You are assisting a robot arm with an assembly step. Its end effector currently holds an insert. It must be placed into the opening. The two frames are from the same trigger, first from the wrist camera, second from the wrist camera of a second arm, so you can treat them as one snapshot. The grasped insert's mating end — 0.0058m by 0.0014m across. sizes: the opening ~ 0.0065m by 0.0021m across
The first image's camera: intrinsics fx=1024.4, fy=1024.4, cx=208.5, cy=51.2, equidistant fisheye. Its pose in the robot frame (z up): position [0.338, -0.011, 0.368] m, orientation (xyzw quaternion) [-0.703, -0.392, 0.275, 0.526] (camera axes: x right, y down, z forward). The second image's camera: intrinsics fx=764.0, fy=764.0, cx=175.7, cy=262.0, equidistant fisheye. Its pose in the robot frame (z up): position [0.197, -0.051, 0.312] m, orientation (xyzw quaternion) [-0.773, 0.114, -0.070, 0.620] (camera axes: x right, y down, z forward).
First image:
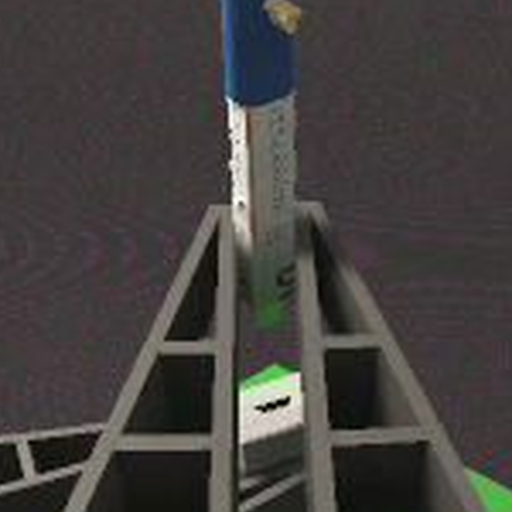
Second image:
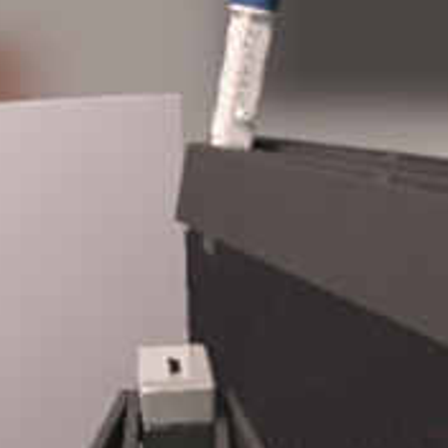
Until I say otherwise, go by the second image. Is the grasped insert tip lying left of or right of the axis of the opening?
right

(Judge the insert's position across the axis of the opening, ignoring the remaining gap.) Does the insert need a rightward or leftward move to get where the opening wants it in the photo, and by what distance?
Leftward, 6 mm

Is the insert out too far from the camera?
No

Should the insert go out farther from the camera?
Yes

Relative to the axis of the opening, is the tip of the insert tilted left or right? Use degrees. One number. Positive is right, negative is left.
-10

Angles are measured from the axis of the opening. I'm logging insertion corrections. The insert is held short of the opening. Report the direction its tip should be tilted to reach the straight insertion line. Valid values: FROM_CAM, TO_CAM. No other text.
TO_CAM

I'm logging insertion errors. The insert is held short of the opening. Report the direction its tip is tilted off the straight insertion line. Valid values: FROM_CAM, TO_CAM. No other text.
FROM_CAM
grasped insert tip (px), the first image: x=268, y=321
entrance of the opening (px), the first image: x=274, y=405
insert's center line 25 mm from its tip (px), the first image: x=264, y=189
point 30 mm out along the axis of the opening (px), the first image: x=264, y=254
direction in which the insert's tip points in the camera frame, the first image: [0.06, 0.87, 0.50]
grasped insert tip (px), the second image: x=211, y=252
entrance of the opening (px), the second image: x=174, y=365
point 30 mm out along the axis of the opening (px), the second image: x=172, y=205
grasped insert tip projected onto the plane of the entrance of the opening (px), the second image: x=210, y=370
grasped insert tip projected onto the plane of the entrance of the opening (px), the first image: x=274, y=431

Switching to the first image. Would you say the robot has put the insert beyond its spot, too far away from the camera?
No

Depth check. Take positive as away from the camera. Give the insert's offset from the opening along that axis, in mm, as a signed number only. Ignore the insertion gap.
-7

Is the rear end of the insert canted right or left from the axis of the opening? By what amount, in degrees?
1° right
